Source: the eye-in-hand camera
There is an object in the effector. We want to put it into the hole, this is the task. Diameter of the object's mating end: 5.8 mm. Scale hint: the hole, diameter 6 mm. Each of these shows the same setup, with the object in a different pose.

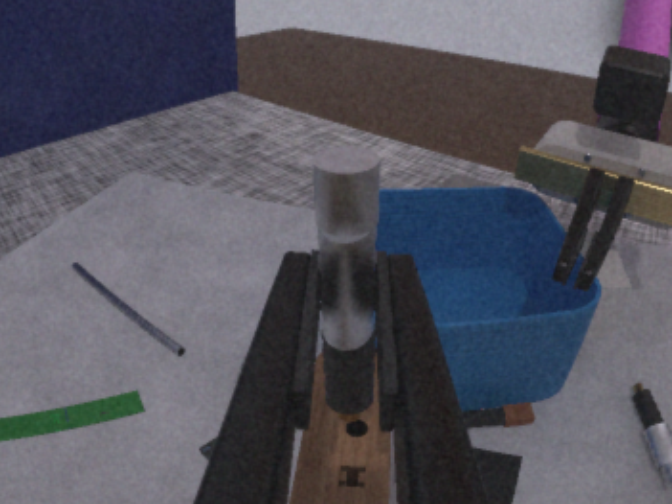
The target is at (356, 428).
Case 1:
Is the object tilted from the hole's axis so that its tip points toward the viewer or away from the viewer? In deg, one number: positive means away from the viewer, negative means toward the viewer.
-0.8
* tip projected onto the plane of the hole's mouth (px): (348, 436)

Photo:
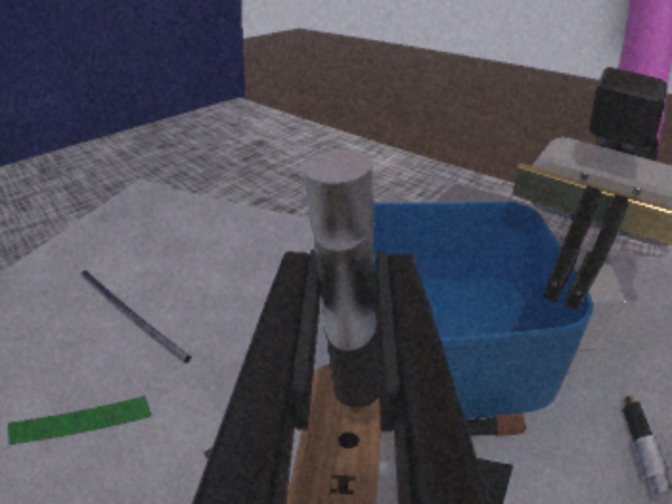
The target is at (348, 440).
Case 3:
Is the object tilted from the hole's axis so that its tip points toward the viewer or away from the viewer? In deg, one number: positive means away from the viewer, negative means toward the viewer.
+3.3
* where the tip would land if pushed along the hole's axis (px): (356, 449)

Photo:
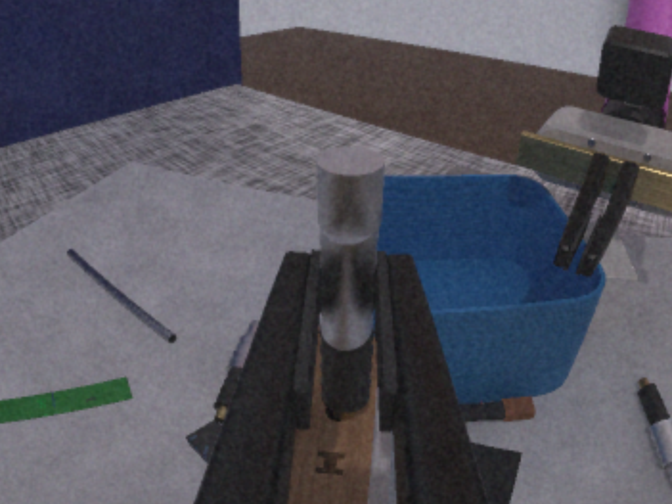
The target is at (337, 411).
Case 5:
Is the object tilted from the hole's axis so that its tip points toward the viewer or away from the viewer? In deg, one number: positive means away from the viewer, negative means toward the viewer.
0.0
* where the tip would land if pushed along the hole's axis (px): (344, 411)

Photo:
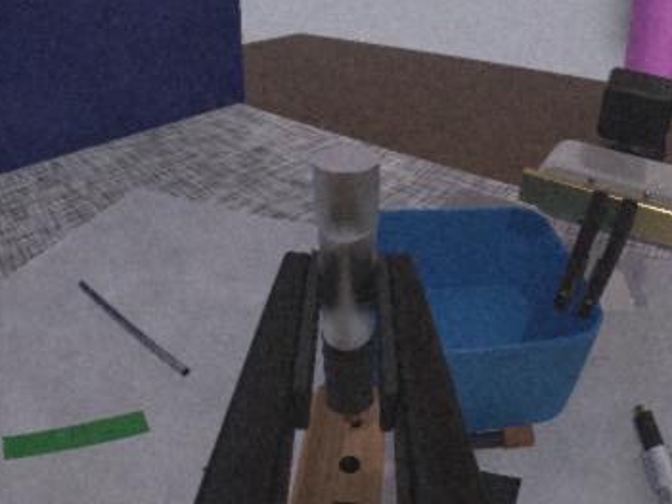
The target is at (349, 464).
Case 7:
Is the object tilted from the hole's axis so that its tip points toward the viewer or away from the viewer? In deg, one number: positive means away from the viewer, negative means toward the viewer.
-0.6
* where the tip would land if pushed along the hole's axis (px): (349, 456)

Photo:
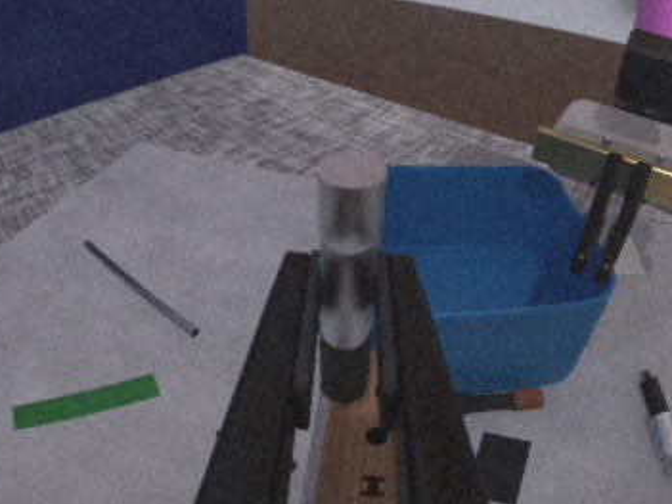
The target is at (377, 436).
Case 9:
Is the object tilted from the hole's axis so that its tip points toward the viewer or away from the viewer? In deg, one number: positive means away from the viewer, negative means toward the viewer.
0.0
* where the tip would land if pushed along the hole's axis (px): (342, 423)

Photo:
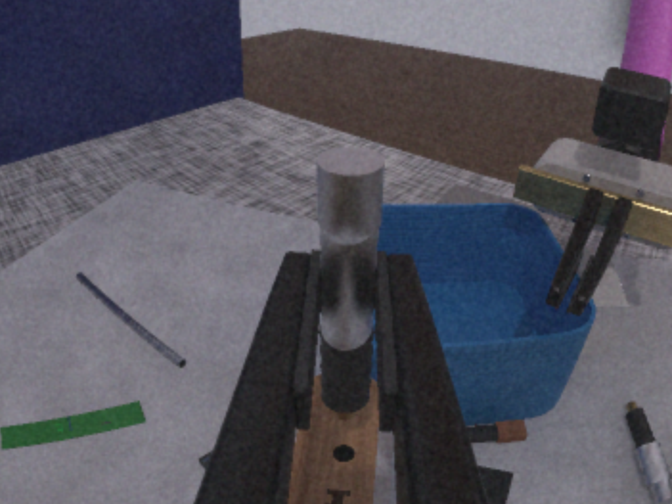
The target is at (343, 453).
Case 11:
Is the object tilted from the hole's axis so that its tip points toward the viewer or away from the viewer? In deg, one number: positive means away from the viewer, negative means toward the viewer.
0.0
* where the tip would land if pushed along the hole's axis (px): (343, 453)

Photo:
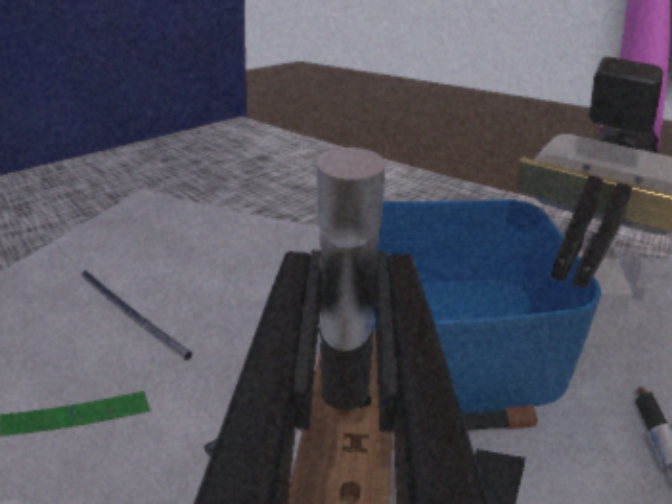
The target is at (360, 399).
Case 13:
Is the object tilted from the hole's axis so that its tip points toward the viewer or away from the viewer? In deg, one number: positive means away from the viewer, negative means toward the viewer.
+5.8
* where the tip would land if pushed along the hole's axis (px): (343, 426)

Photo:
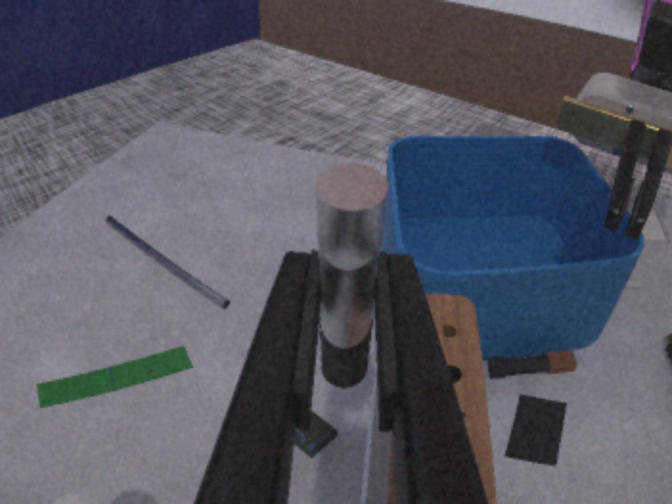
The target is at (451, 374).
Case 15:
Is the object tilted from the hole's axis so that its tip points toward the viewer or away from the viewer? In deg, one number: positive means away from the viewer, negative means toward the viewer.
+7.2
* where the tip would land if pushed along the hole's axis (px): (343, 380)
